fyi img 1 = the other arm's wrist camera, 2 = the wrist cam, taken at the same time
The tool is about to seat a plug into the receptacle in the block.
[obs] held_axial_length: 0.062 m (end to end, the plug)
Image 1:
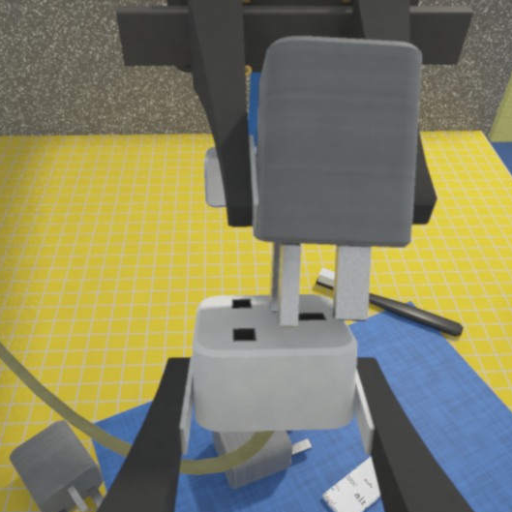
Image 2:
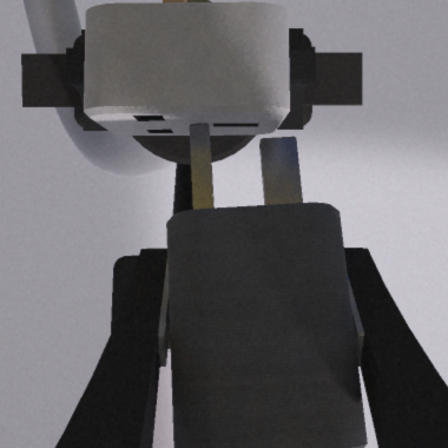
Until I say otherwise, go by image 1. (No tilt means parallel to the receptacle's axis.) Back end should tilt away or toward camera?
toward

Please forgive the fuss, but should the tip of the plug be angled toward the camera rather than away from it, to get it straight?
No

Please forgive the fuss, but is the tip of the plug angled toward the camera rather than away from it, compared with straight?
Yes

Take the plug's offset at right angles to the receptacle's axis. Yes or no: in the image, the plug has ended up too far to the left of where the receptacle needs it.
No

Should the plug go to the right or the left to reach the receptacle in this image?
The left

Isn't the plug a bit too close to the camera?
Yes

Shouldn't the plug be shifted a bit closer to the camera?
No

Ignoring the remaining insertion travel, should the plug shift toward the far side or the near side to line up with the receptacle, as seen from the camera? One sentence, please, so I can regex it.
It should shift toward the far side.
